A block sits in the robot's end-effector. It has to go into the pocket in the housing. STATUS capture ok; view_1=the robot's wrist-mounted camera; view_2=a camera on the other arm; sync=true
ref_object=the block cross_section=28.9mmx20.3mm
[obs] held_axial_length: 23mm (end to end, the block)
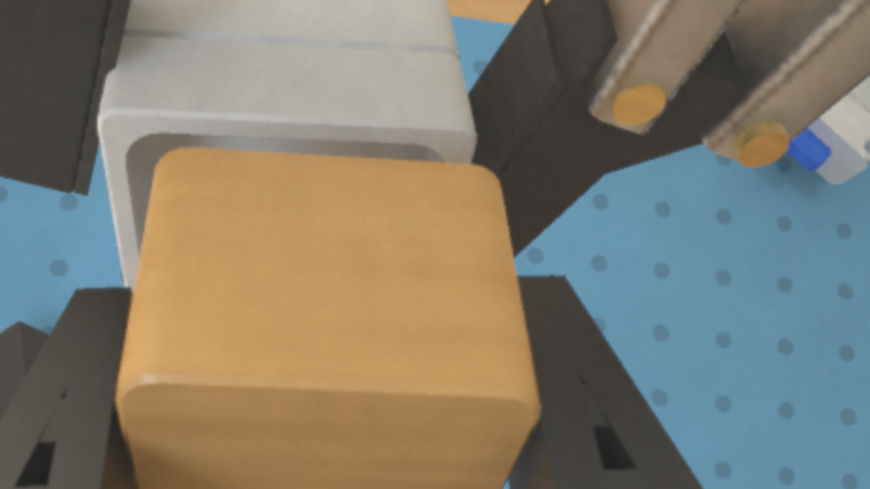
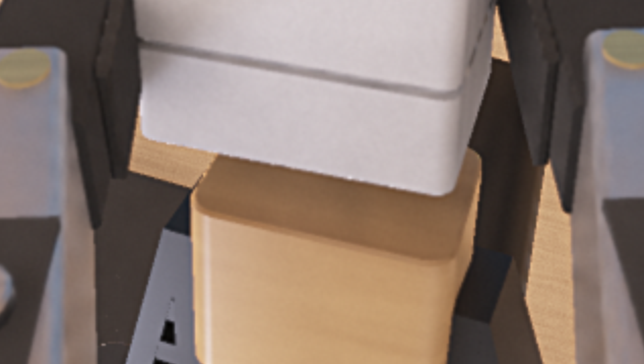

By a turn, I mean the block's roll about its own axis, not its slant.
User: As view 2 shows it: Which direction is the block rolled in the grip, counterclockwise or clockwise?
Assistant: counterclockwise
